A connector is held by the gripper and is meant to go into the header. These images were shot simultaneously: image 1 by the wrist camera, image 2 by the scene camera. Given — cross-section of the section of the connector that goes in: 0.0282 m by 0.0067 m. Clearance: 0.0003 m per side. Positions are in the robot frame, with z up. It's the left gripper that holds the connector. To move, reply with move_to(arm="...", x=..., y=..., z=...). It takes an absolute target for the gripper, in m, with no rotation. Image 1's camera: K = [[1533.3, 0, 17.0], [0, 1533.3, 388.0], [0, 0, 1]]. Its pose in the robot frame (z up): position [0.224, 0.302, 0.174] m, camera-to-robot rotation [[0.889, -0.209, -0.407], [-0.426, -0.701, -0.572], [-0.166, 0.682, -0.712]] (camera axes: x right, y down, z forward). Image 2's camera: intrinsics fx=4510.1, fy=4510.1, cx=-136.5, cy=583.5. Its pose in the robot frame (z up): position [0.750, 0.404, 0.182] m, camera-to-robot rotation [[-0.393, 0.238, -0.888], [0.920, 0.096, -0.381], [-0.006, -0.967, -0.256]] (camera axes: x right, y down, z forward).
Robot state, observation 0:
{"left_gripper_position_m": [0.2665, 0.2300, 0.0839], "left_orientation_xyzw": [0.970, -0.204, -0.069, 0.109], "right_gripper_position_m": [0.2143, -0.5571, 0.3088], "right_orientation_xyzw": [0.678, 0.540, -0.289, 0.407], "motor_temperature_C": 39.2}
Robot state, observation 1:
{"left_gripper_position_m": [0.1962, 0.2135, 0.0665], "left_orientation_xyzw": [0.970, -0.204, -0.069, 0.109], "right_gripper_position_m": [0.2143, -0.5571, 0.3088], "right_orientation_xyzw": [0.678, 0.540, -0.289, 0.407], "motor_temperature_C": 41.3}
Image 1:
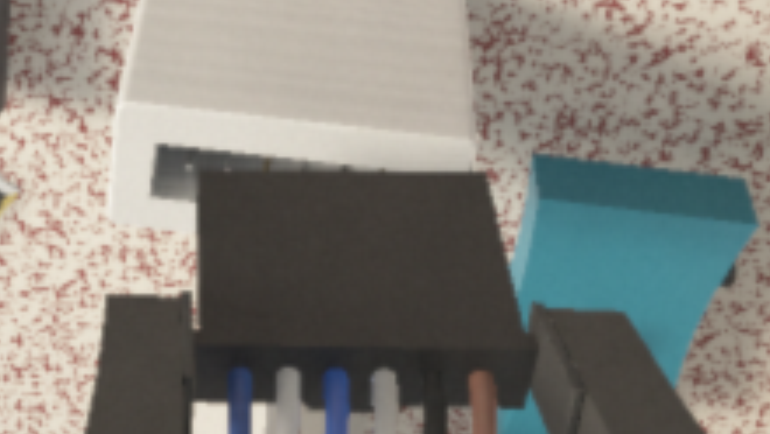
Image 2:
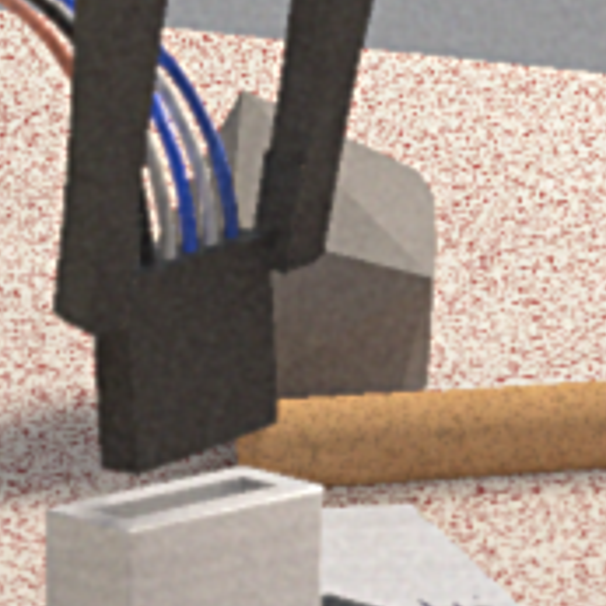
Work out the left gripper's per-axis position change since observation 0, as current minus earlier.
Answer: [-0.0703, -0.0165, -0.0174]
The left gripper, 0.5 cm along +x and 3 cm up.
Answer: move_to(arm="left", x=0.2012, y=0.2135, z=0.0965)
